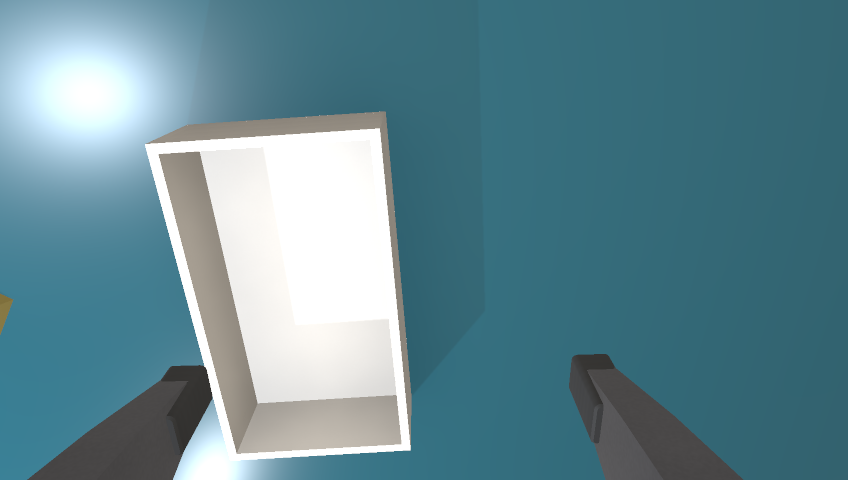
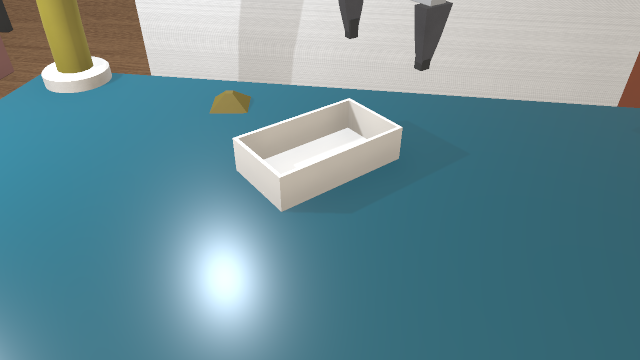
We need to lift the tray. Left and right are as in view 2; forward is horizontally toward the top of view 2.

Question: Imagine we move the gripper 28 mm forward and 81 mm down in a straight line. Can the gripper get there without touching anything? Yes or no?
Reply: Yes
